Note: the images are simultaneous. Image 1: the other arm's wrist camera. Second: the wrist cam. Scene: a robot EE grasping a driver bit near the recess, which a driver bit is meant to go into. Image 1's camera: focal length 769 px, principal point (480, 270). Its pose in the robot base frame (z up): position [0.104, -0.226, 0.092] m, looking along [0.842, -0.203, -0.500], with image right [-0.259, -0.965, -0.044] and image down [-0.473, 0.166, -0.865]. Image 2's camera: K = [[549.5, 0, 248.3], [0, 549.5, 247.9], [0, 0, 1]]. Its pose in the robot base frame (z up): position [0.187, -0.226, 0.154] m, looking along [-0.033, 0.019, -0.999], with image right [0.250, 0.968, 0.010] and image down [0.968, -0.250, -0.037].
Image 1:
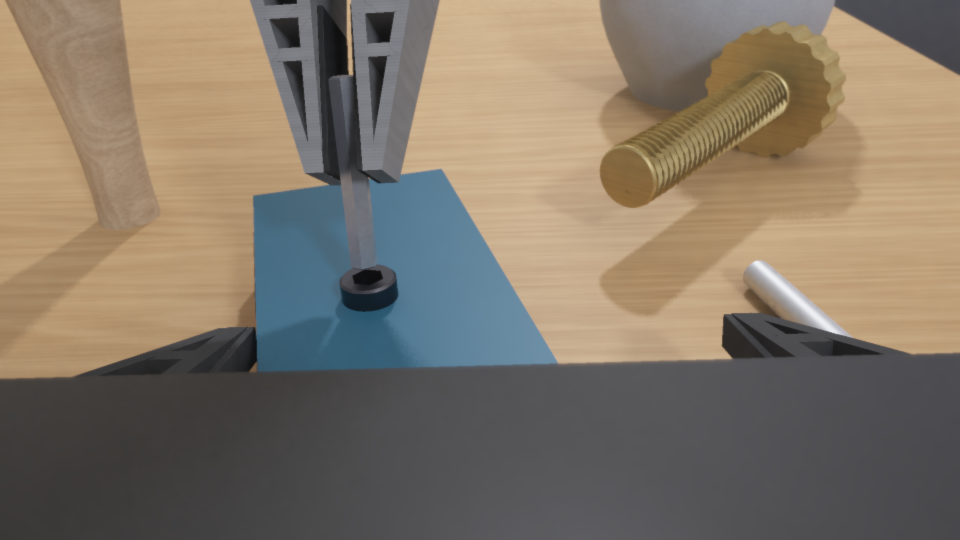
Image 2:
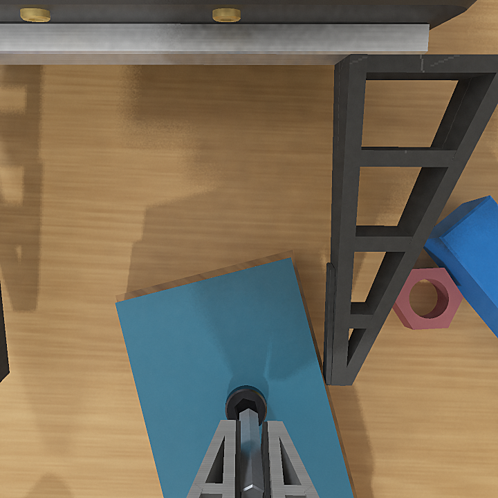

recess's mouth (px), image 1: (367, 277)
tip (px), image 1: (364, 265)
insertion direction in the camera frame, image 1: [0.04, 0.87, 0.50]
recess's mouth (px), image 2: (246, 410)
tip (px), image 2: (248, 417)
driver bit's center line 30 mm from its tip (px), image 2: (251, 492)
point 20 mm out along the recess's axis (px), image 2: (246, 436)
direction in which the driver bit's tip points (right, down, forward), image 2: [-0.02, -0.13, 0.99]
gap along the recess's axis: 1.5 mm
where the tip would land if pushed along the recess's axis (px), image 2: (248, 416)
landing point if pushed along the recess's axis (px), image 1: (365, 273)
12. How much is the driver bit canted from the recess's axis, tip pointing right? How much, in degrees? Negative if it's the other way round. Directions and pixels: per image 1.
-1
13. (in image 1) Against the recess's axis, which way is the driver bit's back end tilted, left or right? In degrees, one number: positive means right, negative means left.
1
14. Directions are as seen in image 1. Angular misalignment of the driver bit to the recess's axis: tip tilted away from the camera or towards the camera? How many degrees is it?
towards, 9°
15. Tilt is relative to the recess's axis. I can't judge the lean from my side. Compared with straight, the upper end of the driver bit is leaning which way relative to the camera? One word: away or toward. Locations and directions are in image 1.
away
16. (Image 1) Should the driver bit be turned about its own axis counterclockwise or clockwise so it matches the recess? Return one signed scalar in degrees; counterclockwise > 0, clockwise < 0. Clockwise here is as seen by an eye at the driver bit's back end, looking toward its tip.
16
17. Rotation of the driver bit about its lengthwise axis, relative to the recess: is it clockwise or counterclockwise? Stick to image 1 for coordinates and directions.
clockwise
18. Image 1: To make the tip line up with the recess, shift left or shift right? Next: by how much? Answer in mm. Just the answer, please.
right, 0.2 mm
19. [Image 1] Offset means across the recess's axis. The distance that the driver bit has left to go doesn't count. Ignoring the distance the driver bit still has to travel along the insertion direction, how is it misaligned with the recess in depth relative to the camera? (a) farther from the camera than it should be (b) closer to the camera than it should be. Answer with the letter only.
a
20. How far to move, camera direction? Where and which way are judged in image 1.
1.4 mm toward the camera.
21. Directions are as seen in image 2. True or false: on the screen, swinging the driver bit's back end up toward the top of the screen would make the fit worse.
False
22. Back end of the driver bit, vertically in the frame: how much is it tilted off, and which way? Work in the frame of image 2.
10°, down
